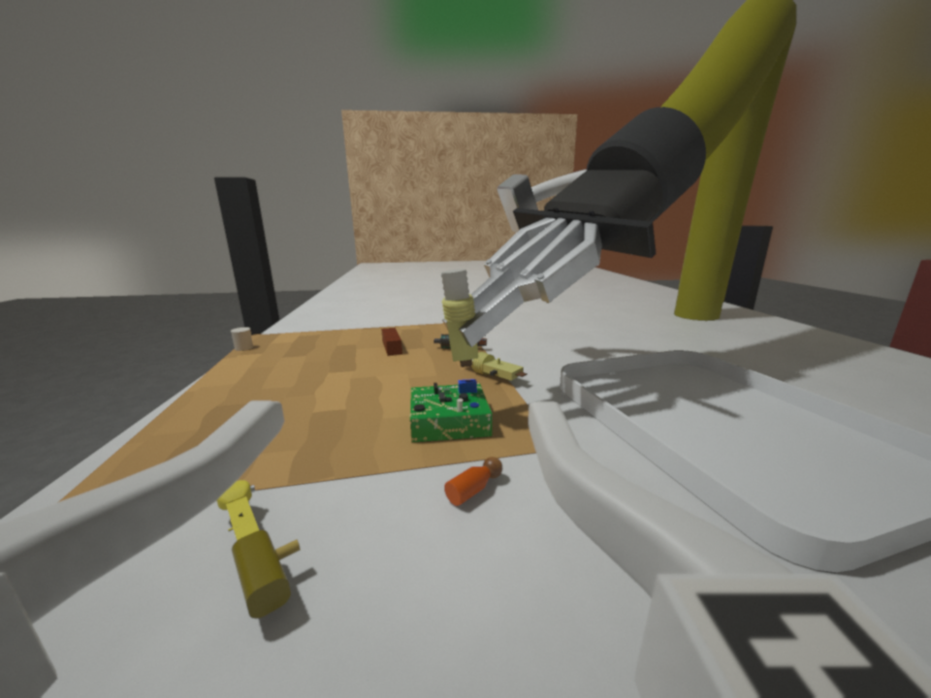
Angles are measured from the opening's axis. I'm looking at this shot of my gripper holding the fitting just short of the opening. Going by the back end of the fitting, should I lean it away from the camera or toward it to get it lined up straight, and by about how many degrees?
Away from the camera, 11°

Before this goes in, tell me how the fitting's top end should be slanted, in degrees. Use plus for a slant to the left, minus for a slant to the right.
-6°
